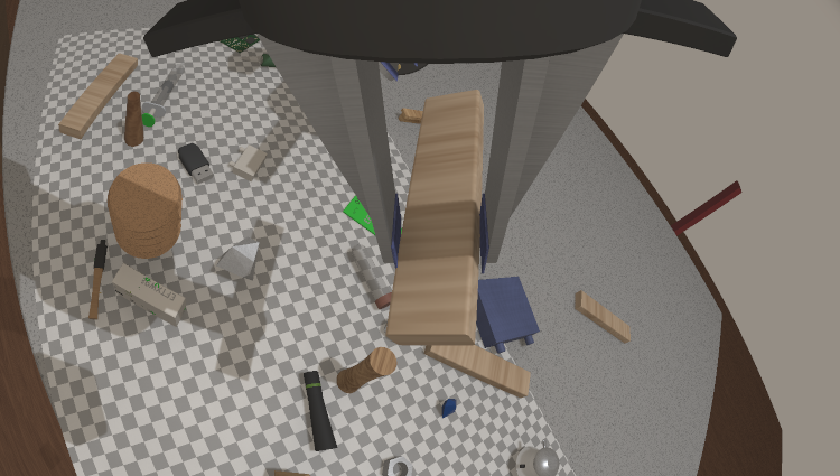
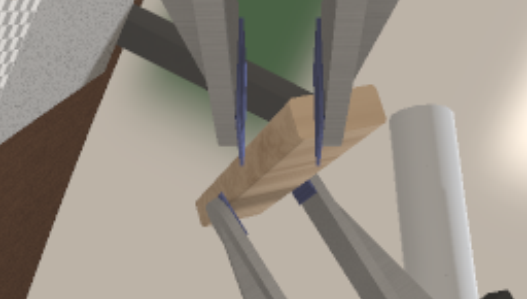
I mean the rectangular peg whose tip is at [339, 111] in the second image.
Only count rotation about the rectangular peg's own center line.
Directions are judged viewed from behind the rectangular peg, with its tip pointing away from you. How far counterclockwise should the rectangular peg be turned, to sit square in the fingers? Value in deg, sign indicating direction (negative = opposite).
-17
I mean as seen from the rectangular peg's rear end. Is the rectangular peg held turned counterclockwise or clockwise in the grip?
Counterclockwise
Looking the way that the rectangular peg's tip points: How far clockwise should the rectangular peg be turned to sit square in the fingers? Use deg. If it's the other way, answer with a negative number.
17
